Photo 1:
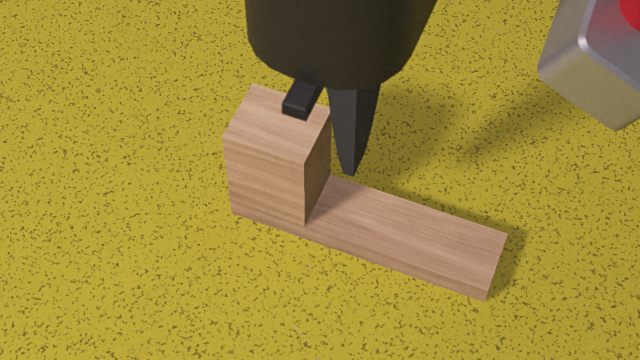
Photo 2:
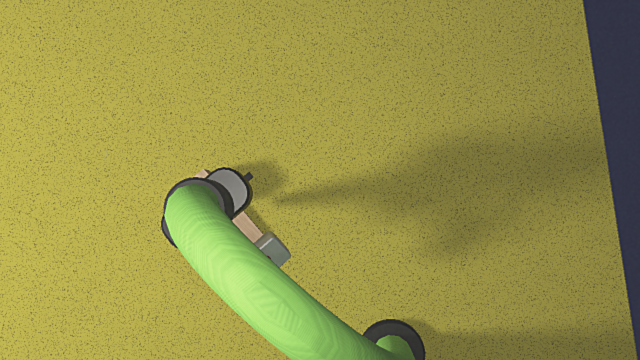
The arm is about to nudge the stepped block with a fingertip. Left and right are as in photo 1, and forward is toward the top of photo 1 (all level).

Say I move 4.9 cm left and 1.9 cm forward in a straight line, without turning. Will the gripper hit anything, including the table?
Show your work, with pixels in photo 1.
Path of the gripper's tip: (354, 165) to (240, 129)
Height above the table: 4.7 cm to 4.7 cm
After 1.5 cm, a finger hits the stepped block at (307, 152).
Answer: Yes.
